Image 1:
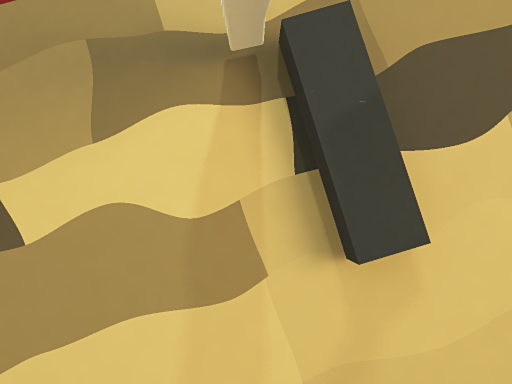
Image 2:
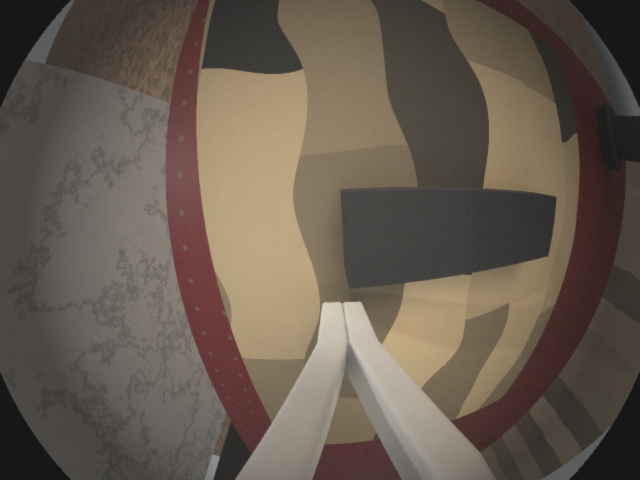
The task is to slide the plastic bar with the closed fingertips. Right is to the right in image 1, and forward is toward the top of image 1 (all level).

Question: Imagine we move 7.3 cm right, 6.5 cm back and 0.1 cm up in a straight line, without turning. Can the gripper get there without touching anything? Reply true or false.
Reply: false
